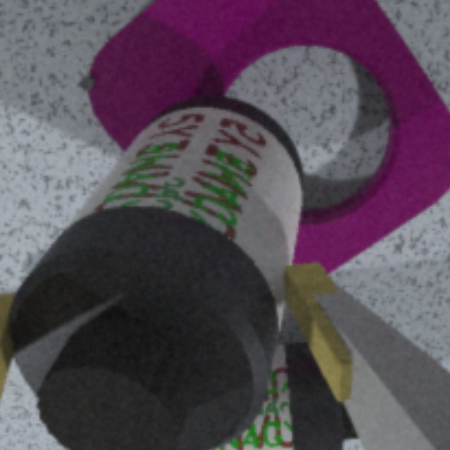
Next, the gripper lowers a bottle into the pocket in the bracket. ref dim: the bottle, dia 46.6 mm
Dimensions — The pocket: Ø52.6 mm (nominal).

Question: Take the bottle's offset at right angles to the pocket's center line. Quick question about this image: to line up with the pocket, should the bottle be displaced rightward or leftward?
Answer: It should be displaced rightward.
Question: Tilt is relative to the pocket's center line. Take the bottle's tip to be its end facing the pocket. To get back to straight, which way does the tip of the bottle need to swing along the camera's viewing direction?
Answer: Away from the camera
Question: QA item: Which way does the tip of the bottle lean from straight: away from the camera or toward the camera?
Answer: The tip leans 3.4° toward the camera.
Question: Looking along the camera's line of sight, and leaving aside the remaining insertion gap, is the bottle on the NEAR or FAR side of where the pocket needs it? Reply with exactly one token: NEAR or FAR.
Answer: FAR
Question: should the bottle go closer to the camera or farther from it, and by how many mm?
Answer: closer to the camera, 3 mm
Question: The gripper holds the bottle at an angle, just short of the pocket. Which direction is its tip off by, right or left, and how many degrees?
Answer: Right, 10.1 degrees
